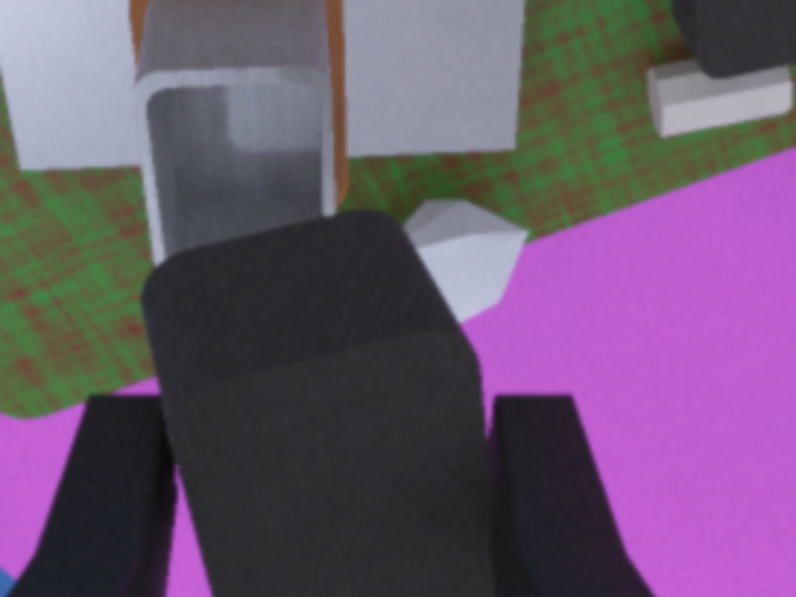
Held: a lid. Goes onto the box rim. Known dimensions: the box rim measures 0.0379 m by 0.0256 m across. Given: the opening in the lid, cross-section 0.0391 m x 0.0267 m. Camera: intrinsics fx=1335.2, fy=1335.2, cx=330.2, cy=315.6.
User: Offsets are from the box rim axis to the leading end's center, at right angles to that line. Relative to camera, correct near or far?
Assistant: Near
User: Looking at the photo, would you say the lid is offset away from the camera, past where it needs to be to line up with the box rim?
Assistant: Yes
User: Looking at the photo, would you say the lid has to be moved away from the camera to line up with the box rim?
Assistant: No
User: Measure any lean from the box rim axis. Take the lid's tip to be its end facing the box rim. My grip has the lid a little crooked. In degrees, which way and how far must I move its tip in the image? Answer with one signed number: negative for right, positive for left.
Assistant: -11°
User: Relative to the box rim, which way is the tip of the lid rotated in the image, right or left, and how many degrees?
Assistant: Left, 11 degrees
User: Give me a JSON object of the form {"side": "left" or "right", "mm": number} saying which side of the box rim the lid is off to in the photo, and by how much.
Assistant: {"side": "right", "mm": 7.2}
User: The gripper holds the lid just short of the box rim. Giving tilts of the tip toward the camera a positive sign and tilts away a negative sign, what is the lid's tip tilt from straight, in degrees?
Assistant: -6°
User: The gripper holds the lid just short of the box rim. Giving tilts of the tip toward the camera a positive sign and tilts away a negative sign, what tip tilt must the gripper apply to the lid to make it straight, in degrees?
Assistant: +6°
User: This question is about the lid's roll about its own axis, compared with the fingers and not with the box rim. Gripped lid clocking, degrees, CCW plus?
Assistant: +8°
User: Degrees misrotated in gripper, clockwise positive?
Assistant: -8°
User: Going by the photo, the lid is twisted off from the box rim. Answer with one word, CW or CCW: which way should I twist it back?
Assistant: CW
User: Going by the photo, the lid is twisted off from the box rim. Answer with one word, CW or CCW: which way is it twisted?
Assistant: CCW
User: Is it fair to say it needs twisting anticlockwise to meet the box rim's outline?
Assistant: No
